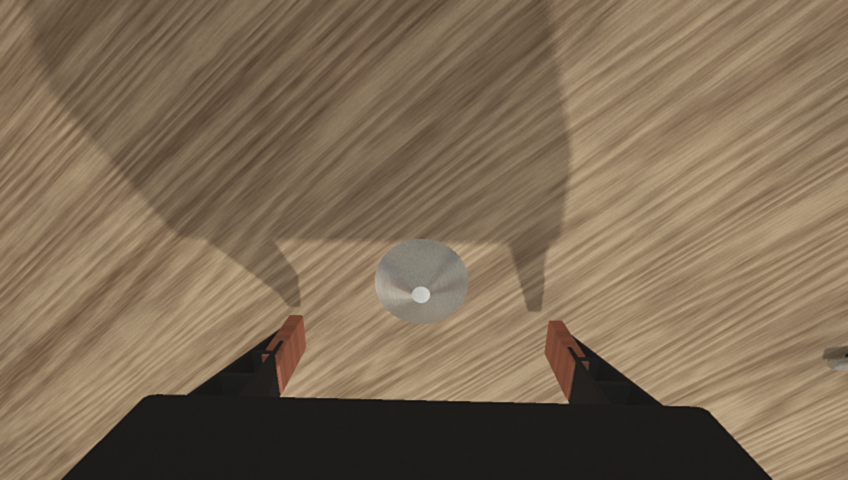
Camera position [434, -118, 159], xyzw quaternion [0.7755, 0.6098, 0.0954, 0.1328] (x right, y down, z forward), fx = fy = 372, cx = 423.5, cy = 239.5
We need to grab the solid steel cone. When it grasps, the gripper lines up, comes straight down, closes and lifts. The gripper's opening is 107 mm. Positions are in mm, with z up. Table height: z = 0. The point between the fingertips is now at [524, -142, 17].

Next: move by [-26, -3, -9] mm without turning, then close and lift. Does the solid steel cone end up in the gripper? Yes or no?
No

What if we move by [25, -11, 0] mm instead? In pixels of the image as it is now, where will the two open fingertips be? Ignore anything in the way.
[300, 381] and [529, 386]

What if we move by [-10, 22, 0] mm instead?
[345, 302] and [594, 307]

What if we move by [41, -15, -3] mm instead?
[306, 405] and [524, 410]
